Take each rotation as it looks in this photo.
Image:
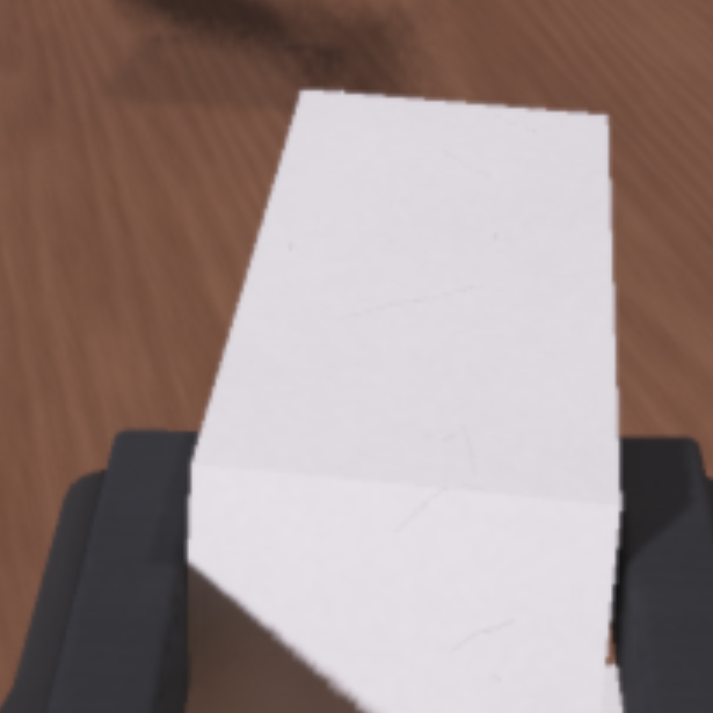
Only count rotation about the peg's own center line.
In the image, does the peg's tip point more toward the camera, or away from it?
away
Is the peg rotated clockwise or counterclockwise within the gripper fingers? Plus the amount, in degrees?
3 deg clockwise
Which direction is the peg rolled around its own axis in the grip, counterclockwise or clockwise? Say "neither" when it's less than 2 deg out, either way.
clockwise
